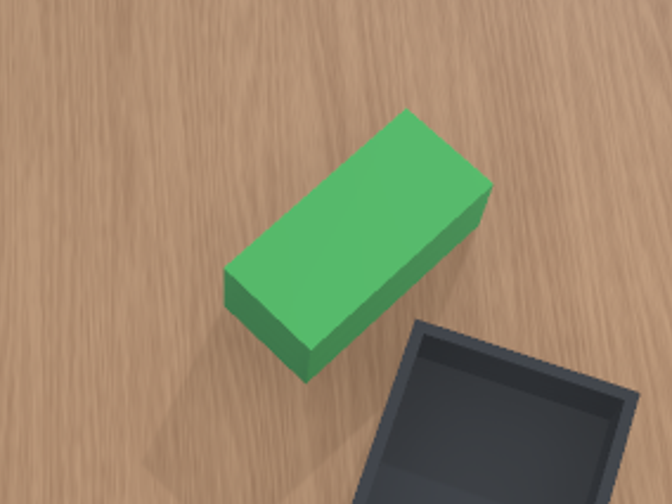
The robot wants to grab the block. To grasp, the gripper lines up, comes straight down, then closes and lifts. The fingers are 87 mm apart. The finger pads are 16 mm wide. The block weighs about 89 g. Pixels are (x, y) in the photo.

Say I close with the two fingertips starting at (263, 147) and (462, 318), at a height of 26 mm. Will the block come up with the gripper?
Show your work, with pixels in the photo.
Way in: clear.
The fingers overlap it by 4 mm from their tips.
Width at the pads: 38 mm
Once gripped, the pads press on it head-on.
Weight: about 89 g
Center of mass: (356, 245), 0 mm horizontally from the middle of where it's gripped
The pads can hold that.
Answer: Yes
